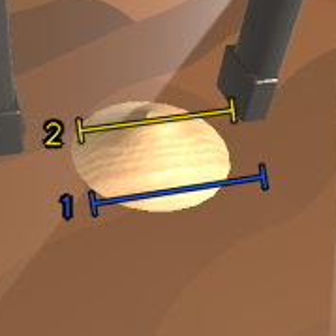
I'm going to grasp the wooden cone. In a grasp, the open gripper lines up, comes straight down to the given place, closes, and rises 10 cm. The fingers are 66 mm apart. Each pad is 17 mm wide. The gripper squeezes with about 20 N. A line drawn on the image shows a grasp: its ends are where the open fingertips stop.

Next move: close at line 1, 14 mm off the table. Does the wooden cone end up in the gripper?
No.
